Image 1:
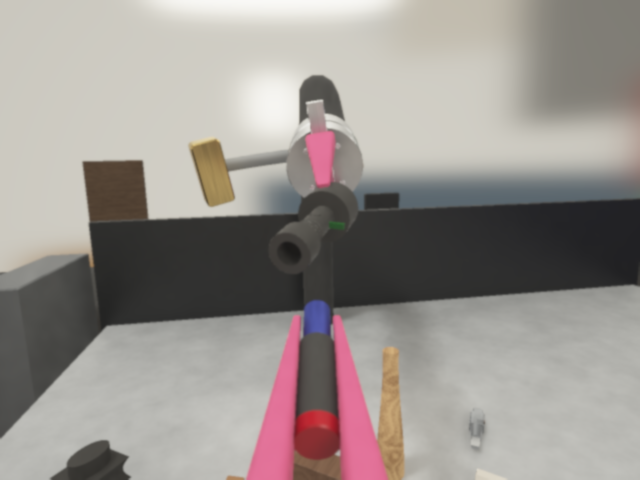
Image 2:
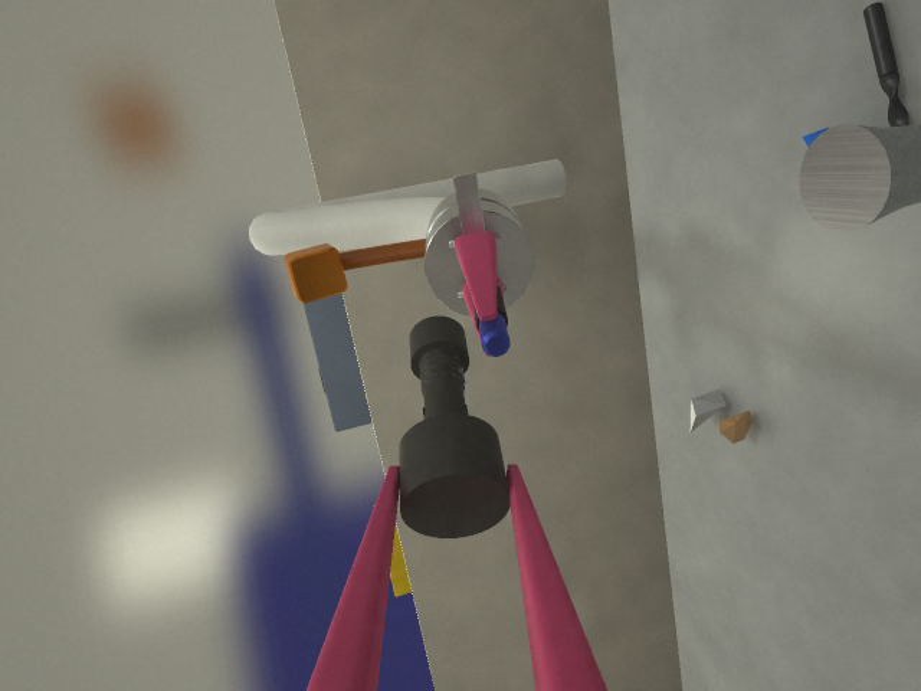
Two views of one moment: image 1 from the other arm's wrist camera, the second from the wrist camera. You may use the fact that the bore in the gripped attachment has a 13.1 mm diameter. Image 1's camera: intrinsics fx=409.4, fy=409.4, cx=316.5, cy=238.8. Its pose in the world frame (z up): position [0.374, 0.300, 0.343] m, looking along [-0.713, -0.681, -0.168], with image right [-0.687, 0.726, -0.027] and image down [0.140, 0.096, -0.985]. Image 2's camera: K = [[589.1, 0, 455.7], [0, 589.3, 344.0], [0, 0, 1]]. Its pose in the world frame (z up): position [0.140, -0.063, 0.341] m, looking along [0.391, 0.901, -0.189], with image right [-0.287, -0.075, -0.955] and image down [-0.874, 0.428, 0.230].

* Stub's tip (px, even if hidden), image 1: (317, 308)
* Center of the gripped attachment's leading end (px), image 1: (289, 253)
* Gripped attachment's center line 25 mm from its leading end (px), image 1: (305, 235)
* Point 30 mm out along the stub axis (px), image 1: (317, 278)
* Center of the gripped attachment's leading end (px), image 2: (437, 337)
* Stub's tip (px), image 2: (496, 345)
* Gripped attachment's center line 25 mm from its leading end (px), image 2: (442, 380)
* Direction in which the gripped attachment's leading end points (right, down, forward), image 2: [-0.09, -0.65, 0.75]
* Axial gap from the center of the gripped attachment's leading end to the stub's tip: 14.0 mm
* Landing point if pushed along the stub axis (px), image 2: (437, 325)
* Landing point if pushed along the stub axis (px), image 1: (287, 267)
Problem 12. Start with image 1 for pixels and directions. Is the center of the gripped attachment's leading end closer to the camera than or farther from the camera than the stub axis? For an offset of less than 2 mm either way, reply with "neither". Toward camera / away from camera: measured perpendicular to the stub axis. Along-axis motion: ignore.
Closer
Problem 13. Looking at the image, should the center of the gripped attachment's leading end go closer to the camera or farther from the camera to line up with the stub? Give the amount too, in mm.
22.3 mm farther
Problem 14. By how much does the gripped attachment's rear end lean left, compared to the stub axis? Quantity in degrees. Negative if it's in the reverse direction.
-18
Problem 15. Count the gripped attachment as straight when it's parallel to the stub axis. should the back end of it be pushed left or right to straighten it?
left
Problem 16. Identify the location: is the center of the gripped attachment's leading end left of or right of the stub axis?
Left
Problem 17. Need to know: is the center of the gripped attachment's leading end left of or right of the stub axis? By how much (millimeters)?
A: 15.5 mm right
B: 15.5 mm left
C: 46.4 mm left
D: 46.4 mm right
B
